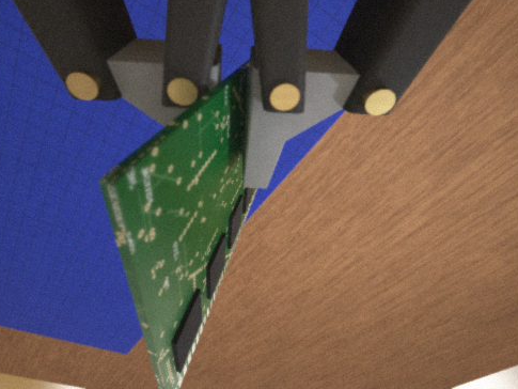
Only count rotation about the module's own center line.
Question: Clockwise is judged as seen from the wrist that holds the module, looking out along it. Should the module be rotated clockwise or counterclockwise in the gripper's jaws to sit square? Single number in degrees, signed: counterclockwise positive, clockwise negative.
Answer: 18
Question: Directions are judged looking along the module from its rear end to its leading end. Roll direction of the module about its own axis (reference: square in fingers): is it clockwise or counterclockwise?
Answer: Clockwise
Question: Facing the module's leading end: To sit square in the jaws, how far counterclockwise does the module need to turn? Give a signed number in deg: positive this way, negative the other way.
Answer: -18
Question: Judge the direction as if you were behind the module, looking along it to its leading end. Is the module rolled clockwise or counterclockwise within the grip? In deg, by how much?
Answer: Clockwise, 18°
